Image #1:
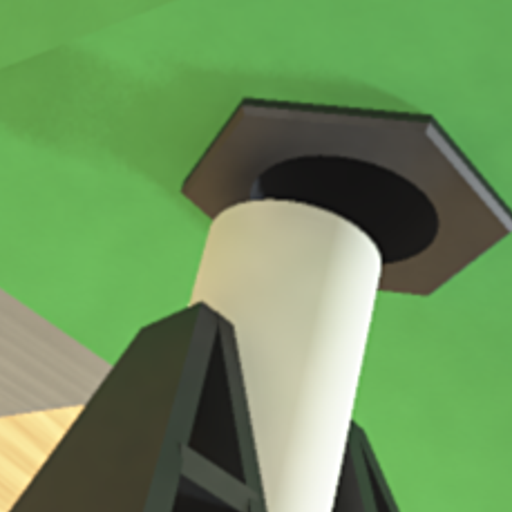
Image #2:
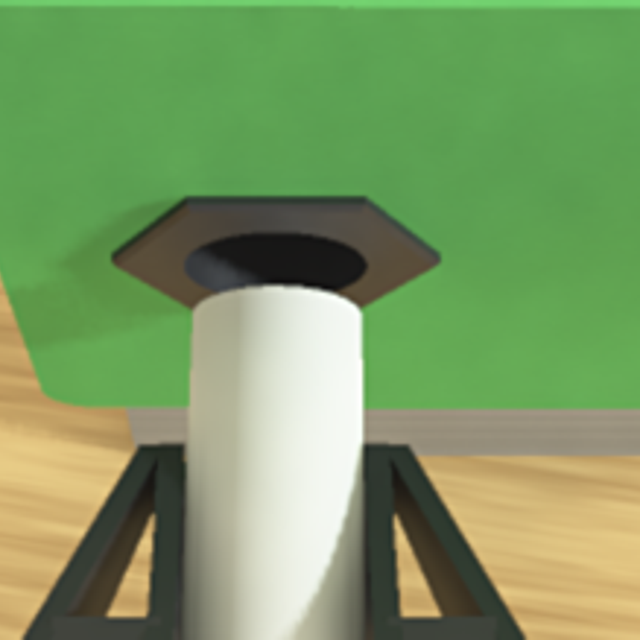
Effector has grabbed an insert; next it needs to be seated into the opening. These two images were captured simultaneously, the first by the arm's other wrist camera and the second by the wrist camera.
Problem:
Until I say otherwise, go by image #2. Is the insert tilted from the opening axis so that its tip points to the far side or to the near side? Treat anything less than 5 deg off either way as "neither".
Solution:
neither
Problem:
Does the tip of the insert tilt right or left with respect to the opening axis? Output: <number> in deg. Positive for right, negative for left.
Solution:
0.7
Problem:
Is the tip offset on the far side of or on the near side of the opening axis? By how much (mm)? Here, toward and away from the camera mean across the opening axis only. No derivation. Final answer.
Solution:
far side, 3.9 mm
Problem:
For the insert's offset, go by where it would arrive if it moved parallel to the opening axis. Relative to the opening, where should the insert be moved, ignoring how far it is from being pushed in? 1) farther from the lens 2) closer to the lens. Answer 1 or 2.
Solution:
2
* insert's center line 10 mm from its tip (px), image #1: (265, 374)
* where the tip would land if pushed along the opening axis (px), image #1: (300, 224)
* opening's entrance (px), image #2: (275, 267)
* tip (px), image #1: (294, 252)
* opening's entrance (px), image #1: (344, 213)
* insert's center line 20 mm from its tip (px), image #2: (273, 600)
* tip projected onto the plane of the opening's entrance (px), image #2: (276, 286)
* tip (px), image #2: (276, 317)
